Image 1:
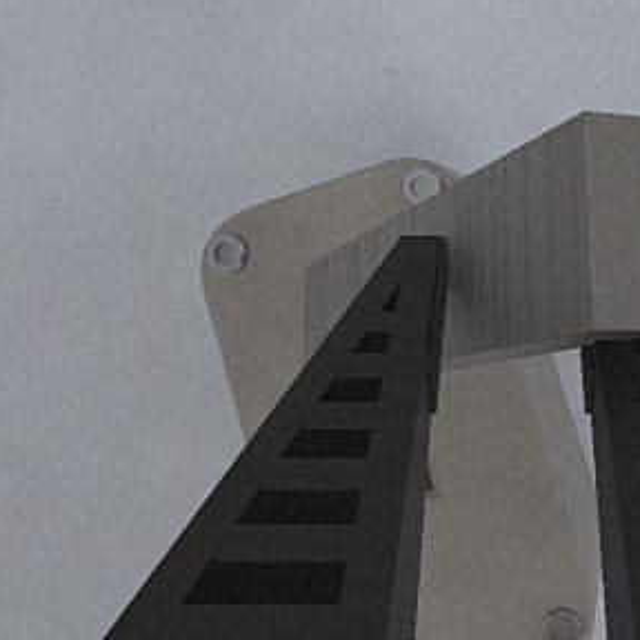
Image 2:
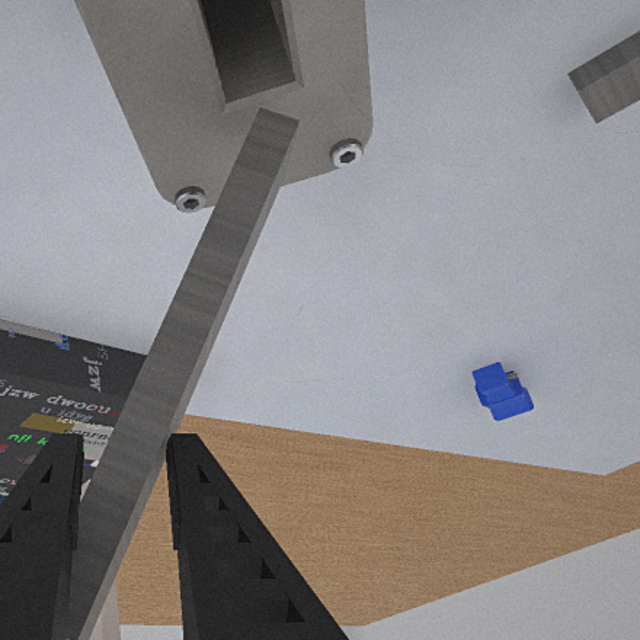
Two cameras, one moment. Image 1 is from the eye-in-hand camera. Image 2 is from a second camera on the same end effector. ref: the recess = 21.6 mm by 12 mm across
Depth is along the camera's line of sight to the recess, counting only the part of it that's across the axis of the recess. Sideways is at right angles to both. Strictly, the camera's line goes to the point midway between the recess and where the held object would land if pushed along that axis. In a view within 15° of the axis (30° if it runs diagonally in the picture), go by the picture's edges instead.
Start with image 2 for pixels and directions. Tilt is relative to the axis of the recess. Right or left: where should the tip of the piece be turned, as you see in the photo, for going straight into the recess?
left
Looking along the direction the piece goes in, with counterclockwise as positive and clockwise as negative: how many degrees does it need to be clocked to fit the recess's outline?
18°
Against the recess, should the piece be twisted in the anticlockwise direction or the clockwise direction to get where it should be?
anticlockwise
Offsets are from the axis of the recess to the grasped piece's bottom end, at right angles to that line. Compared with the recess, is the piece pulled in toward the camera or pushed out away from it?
Pushed out
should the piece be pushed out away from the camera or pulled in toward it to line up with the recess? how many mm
pulled in toward the camera, 15.2 mm
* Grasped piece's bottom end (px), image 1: (328, 326)
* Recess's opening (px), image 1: (370, 428)
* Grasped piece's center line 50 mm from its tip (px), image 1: (459, 279)
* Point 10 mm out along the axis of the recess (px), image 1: (353, 439)
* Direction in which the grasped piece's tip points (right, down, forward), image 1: [-0.40, 0.26, 0.88]
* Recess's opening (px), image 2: (250, 47)
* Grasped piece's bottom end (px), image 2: (272, 144)
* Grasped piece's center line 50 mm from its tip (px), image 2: (159, 402)
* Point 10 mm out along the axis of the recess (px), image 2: (262, 89)
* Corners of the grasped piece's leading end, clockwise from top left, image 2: (260, 106), (300, 119), (283, 179), (248, 166)
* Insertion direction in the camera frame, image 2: [-0.11, -0.85, 0.52]
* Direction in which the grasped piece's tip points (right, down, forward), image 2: [0.40, -0.85, 0.34]
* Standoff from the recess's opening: 7.0 mm
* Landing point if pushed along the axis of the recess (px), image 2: (264, 115)
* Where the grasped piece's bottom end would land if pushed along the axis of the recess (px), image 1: (340, 323)
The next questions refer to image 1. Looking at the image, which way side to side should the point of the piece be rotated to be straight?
Right
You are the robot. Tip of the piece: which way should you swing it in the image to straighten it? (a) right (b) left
a
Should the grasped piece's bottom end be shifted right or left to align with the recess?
Right
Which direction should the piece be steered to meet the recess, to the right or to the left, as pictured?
It should be steered to the right.
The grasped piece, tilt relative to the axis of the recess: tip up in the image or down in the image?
Down
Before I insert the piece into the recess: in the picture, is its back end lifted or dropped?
Lifted
